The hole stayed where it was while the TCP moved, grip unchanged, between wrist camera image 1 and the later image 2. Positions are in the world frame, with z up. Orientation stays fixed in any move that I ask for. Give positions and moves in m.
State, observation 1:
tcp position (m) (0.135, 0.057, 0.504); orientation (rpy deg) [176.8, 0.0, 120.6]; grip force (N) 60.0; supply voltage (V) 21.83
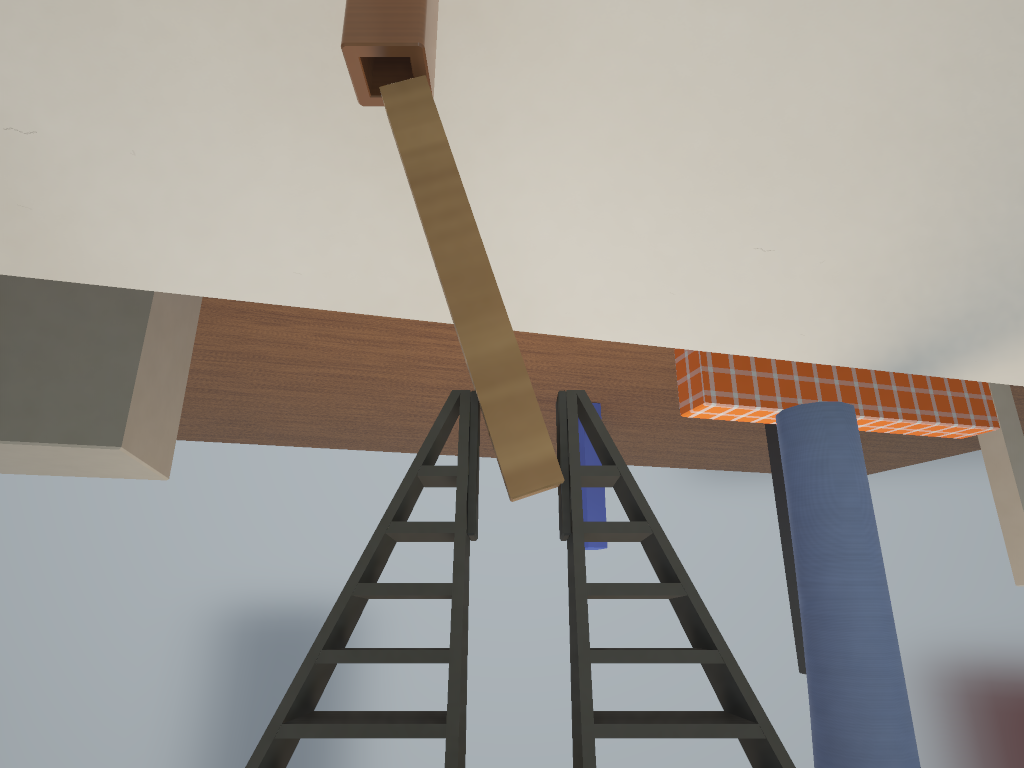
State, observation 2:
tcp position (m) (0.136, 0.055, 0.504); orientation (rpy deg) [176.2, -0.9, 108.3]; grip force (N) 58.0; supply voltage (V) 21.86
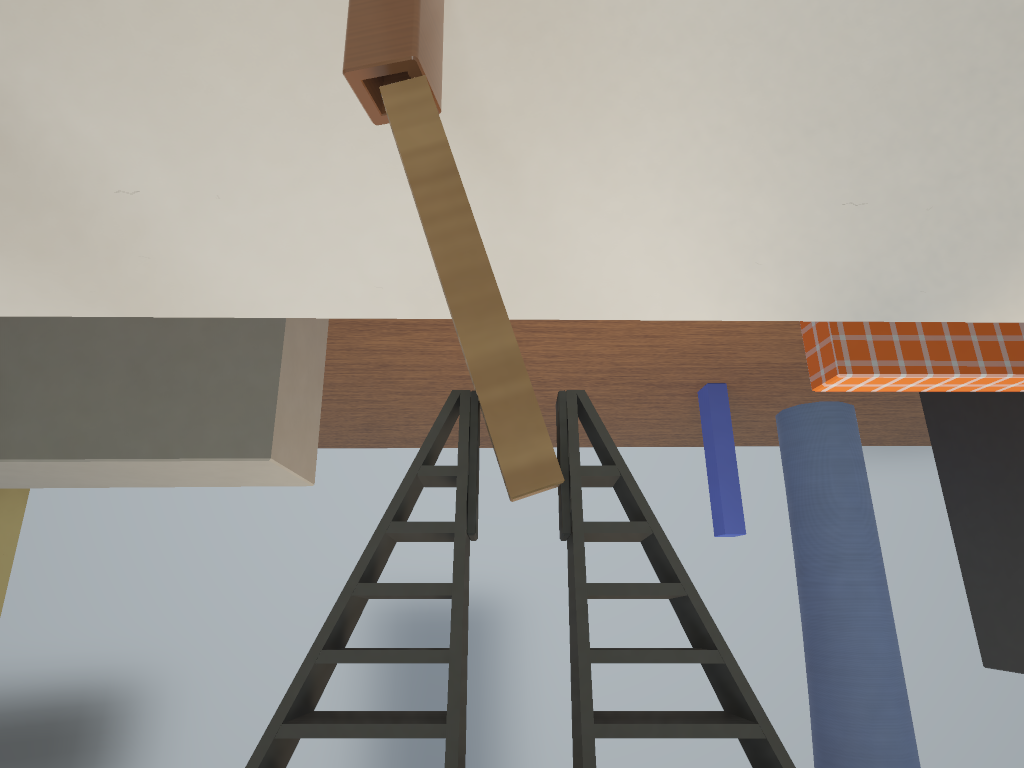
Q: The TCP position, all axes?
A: (0.136, 0.055, 0.504)

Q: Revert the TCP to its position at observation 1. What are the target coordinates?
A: (0.135, 0.057, 0.504)
